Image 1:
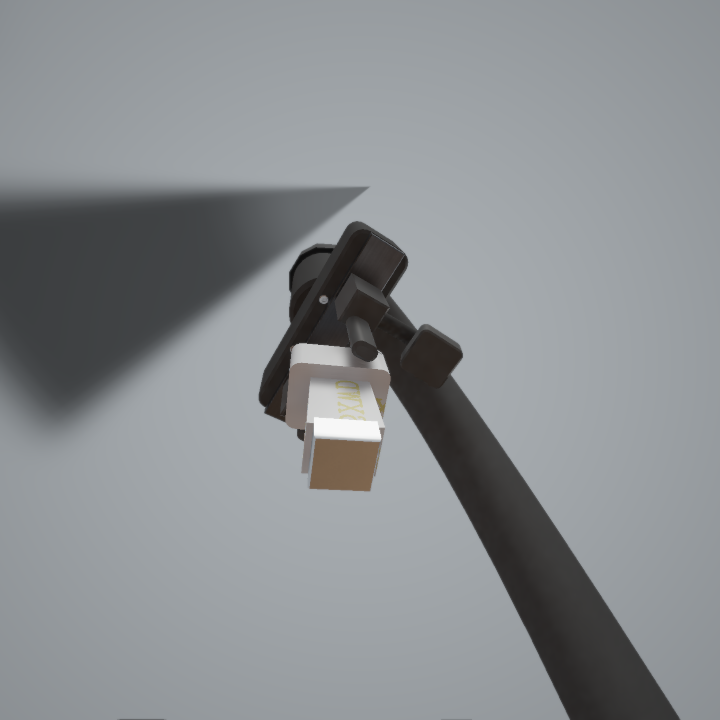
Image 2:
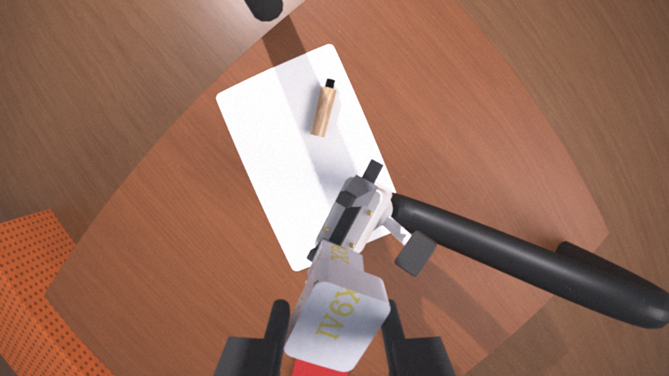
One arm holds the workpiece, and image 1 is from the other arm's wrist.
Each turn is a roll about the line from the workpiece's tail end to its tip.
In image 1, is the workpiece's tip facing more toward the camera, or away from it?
Toward
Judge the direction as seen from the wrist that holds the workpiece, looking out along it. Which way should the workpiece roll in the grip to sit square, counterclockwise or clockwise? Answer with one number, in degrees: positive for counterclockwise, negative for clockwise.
23
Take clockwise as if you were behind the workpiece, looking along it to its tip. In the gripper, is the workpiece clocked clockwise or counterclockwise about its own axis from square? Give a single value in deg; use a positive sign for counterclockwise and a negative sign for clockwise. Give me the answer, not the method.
-23
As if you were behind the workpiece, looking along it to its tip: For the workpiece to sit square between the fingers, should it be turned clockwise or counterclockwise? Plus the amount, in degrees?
Counterclockwise, 23 degrees
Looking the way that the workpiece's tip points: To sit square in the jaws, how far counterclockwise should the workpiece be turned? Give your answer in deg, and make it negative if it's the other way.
23
